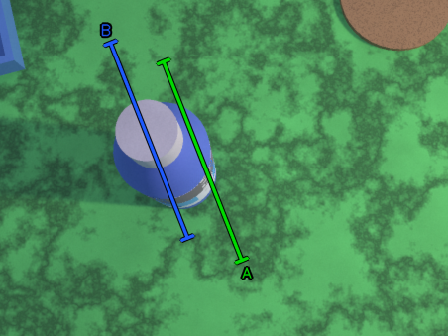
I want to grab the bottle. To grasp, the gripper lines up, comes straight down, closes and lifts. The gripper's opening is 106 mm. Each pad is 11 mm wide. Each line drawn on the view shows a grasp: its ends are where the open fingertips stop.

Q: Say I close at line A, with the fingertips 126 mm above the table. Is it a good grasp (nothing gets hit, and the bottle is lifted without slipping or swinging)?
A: No
